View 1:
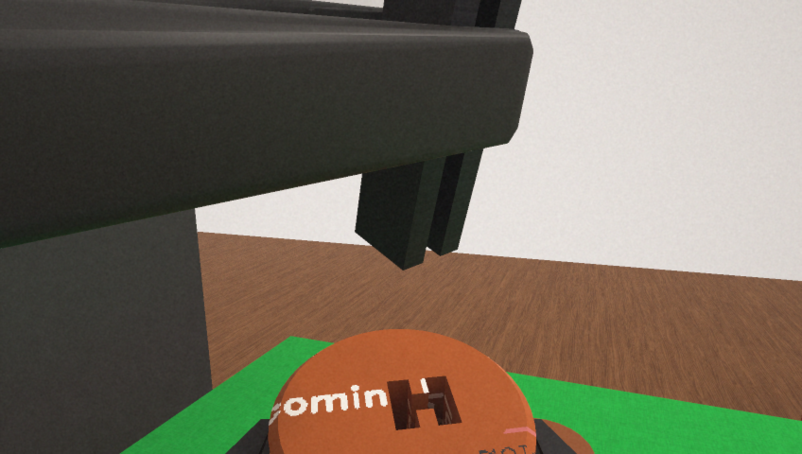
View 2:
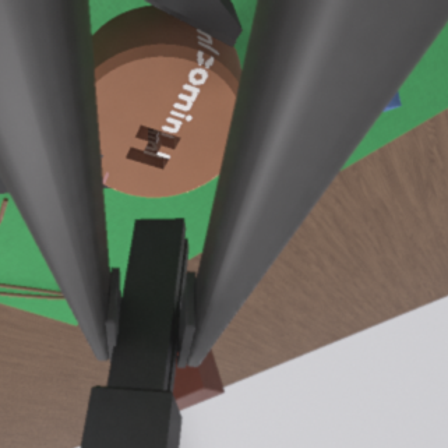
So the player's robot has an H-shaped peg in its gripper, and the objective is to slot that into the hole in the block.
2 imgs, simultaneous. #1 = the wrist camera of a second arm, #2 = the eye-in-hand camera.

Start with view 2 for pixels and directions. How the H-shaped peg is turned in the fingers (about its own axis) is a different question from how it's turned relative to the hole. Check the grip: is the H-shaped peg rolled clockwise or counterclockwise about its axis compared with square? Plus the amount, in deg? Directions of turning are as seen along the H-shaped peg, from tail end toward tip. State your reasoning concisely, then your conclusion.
Across its tip, its midline runs from (139, 234) to (187, 233)
Square in the fingers, that would run from (139, 231) to (187, 236)
So it's rolled about 12° counterclockwise
=> 12 degrees counterclockwise
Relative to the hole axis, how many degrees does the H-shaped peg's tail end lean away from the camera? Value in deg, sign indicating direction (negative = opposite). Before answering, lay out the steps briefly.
If it were straight, the H-shaped peg would be seen about 50° from end-on
It's seen about 54° from end-on
Its tail end leans 54 - 50 = 4° away from the camera, so its tip points toward the camera
=> 4
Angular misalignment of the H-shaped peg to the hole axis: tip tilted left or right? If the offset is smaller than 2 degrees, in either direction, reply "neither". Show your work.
Tip at (163, 233)
50 mm back along its center line: (140, 391)
If it were straight, that would be at (168, 388)
The difference has a component of 28.1 px left
At about 3.92 px/mm, that's 28.1 / 3.92 = 7.2 mm
Its tail end leans asin(7.2 / 50) = 8° that way, so its tip points right
=> right
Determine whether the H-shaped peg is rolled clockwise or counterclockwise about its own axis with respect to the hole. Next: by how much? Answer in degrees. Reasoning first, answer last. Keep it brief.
Across its tip, its midline runs from (139, 234) to (187, 233)
Matched to the hole, that would run from (140, 226) to (184, 241)
So it's rolled about 32° counterclockwise
=> 32 degrees counterclockwise
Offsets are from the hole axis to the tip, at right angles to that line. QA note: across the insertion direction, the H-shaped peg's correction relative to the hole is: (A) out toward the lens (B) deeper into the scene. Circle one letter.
B
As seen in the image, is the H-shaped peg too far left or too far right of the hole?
Too far right
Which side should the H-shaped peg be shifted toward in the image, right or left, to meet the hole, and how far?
Left, 2.5 mm
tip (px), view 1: (406, 240)
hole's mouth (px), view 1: (422, 401)
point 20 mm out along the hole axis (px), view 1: (426, 331)
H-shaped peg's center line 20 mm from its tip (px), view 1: (424, 144)
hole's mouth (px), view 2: (152, 148)
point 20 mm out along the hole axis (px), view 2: (153, 191)
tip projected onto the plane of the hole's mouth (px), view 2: (159, 137)
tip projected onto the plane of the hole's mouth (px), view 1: (400, 402)
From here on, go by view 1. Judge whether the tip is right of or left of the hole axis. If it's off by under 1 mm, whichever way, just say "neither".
left
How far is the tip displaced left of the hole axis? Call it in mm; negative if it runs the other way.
5.0
